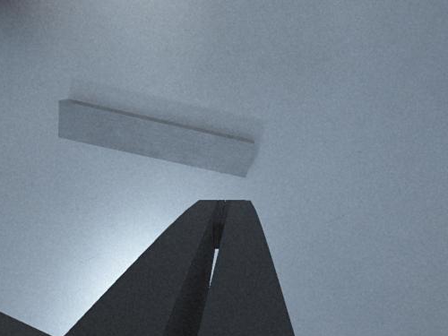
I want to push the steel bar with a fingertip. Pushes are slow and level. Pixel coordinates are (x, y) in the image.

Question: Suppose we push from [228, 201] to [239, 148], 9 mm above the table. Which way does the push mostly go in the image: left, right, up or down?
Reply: up

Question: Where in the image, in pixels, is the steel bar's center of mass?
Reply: [158, 138]

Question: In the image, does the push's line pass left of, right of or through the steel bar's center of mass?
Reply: Right of it

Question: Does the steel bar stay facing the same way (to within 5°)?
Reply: No
